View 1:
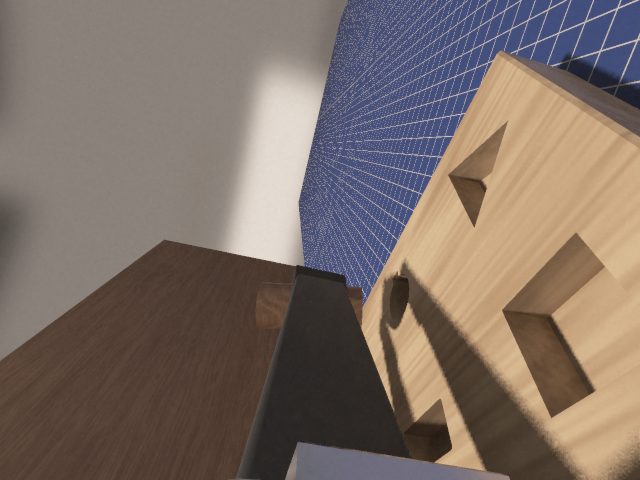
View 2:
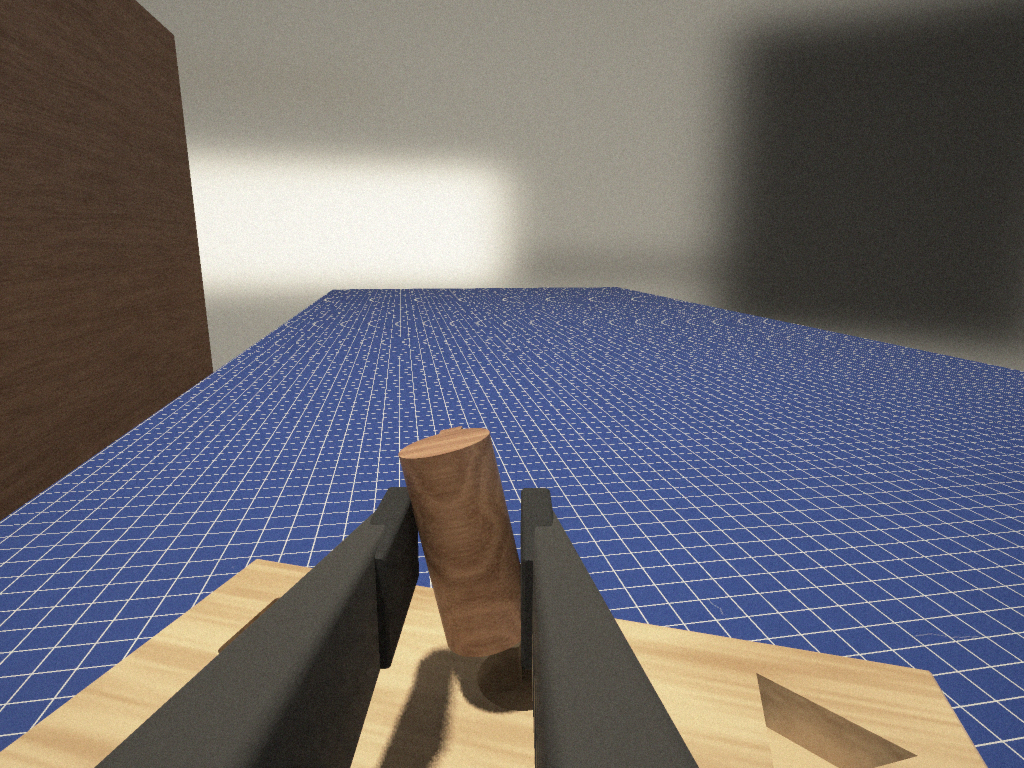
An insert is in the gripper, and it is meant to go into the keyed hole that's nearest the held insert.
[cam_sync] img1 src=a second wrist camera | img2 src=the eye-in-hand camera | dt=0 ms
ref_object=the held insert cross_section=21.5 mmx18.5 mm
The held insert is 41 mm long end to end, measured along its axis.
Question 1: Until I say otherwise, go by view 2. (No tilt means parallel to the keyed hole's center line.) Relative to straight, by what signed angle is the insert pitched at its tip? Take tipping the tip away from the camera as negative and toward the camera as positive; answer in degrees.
+5°
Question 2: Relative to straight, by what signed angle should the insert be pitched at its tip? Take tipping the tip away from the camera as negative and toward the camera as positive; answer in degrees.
-5°
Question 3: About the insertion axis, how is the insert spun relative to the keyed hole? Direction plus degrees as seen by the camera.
CCW 15°
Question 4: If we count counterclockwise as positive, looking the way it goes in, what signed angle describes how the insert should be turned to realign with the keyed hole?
-15°
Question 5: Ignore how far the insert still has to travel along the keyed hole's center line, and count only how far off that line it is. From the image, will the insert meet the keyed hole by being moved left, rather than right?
No
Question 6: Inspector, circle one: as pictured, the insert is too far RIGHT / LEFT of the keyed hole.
Left
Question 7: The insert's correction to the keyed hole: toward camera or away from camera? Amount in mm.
Away from camera, 4.3 mm.
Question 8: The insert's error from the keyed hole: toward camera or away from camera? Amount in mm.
Toward camera, 4.3 mm.
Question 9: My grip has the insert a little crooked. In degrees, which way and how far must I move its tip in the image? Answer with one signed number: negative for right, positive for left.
13°
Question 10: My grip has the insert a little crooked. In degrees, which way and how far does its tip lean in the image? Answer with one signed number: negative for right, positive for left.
-13°
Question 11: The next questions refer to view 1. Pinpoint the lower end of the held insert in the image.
[360, 309]
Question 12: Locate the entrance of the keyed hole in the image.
[398, 297]
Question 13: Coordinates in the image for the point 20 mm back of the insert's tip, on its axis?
[311, 307]
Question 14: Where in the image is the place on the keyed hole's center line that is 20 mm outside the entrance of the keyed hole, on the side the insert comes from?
[353, 288]
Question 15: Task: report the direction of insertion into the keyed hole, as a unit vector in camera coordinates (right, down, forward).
[0.97, 0.21, 0.13]
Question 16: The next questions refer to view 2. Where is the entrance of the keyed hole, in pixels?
[521, 676]
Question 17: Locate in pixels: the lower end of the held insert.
[489, 628]
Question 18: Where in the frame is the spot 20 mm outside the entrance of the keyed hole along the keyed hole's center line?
[522, 597]
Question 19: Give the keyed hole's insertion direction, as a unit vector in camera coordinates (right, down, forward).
[-0.01, 0.97, 0.23]
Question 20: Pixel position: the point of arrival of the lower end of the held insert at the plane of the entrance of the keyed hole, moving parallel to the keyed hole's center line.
[490, 691]
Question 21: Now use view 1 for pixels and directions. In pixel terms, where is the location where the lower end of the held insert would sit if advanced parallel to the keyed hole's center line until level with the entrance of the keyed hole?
[395, 316]
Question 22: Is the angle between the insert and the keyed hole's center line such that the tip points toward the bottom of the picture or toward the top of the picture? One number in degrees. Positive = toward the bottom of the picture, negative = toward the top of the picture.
-8
